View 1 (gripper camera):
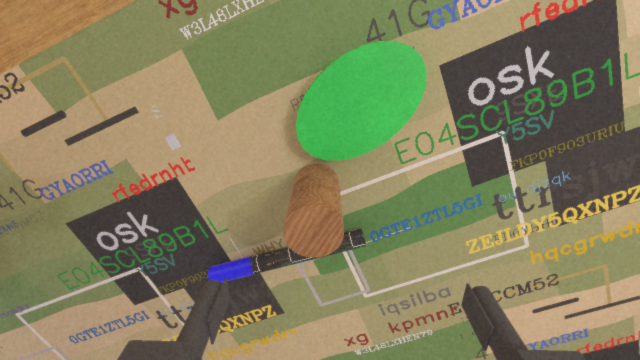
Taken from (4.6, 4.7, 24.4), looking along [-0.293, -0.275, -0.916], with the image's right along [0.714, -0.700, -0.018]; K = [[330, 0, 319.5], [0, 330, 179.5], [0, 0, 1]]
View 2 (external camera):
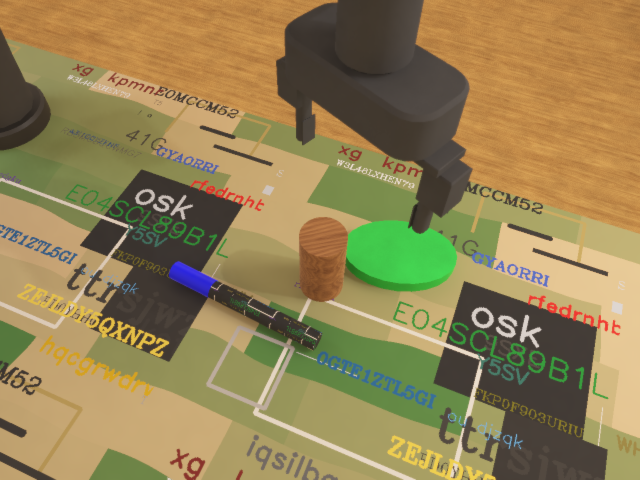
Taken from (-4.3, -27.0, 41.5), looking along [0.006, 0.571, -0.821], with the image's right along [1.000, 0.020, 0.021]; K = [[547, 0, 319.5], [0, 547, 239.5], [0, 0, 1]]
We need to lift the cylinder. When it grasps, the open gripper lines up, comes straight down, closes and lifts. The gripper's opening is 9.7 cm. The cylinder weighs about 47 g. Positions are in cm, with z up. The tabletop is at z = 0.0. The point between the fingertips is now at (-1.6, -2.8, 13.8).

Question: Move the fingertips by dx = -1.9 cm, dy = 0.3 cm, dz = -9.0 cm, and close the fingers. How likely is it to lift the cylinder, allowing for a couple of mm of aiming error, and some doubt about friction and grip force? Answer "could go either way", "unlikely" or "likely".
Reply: likely

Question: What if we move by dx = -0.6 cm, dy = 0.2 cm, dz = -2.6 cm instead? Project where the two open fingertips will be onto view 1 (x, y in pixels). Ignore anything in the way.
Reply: (232, 255) and (431, 259)

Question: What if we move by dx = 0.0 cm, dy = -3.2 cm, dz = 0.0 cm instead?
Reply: (285, 330) and (506, 335)
